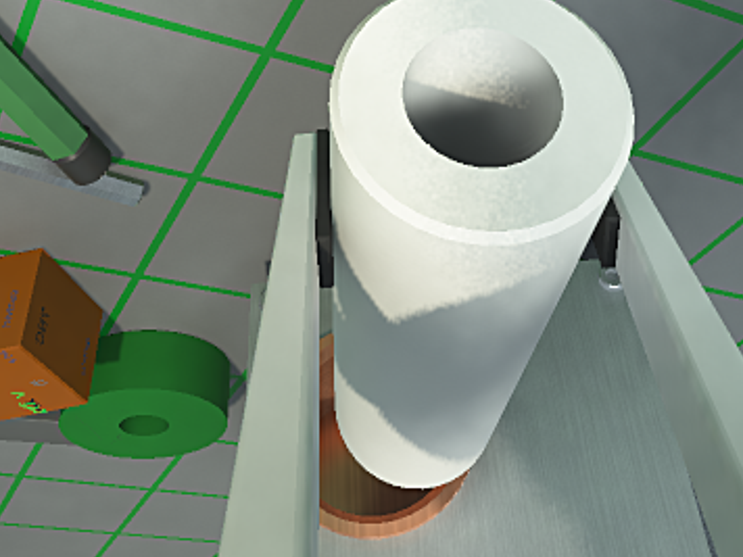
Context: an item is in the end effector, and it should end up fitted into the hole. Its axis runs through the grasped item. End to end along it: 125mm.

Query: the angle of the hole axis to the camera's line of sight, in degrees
22
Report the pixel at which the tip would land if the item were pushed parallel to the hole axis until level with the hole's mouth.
(415, 416)
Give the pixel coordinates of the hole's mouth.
(372, 421)
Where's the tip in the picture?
(415, 398)
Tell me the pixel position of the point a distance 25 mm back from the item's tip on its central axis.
(423, 363)
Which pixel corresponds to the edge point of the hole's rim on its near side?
(373, 512)
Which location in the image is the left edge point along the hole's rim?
(289, 424)
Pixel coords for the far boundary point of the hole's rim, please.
(372, 341)
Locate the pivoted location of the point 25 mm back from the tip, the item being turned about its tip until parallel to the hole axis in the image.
(416, 342)
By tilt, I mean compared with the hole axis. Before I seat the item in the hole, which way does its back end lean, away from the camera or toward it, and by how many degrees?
Toward the camera, by 9 degrees.
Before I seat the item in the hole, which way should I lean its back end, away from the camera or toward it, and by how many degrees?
Away from the camera, by 9 degrees.
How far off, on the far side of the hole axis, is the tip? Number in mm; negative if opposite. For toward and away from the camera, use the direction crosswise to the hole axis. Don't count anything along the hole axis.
0.7
